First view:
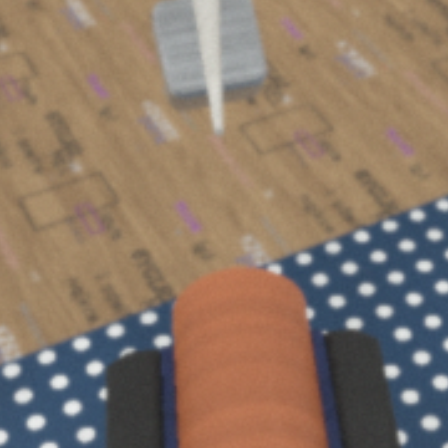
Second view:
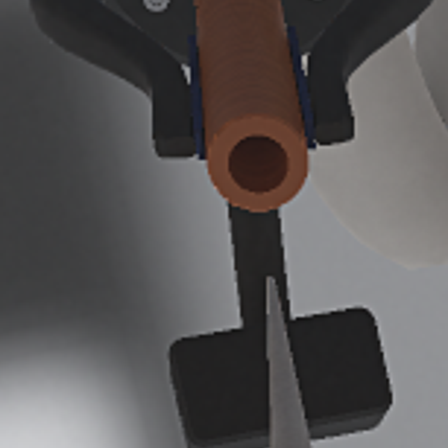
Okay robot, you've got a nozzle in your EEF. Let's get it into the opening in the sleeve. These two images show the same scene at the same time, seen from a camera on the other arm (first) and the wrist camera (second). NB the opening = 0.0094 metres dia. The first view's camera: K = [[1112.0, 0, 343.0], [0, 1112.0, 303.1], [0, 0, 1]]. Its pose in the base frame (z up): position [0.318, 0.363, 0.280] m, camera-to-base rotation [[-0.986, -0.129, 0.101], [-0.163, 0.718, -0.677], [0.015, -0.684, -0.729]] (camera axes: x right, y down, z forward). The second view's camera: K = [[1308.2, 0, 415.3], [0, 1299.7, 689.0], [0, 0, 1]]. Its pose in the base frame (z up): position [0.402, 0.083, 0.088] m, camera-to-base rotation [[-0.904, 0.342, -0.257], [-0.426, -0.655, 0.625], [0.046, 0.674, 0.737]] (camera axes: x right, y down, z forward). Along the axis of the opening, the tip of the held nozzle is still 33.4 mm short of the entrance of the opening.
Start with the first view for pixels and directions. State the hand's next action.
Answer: It's lined up and straight, so slide it straight in.
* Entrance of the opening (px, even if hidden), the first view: (239, 311)
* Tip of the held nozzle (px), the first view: (219, 131)
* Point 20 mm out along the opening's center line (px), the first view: (228, 198)
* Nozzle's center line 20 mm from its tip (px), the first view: (210, 47)
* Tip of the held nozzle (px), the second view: (270, 280)
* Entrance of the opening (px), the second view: (258, 164)
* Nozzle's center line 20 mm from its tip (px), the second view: (280, 362)
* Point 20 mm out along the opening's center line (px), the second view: (266, 229)
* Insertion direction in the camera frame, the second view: [-0.14, -0.74, 0.65]
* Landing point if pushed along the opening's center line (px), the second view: (256, 166)
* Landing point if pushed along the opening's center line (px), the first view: (236, 310)
